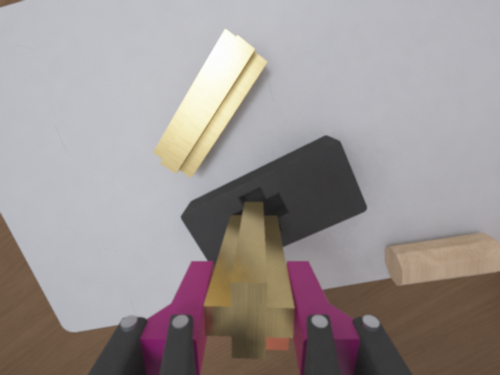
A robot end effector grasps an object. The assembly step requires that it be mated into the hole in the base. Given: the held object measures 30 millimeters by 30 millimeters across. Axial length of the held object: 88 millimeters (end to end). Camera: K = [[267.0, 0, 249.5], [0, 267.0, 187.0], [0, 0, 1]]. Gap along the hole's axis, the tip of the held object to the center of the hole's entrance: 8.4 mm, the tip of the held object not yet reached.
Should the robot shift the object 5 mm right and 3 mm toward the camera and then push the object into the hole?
Not yet. Swing the object's tail end 3° away from the camera, pivoting on its tip. Turn it 27° counterclockwise, as seen from its tail end. Then make that move, and guide it straight in.
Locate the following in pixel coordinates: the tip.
(253, 223)
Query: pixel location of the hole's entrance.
(260, 214)
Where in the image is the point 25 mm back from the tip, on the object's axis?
(252, 240)
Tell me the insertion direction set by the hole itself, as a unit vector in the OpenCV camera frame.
[0.02, -0.30, 0.95]
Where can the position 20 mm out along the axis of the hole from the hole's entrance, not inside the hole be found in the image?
(261, 227)
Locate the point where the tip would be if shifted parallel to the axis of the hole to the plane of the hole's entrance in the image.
(253, 218)
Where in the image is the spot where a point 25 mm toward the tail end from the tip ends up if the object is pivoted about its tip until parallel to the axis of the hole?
(253, 242)
